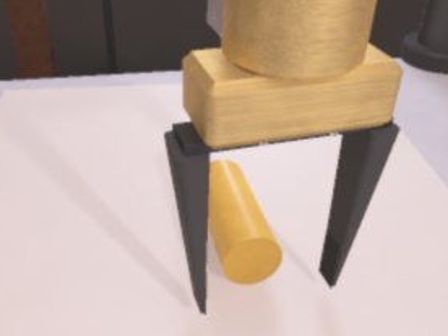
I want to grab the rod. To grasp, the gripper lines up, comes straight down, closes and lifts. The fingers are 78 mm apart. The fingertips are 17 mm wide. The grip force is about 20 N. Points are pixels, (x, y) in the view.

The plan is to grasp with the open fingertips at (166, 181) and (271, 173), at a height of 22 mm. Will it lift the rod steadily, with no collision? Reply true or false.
true
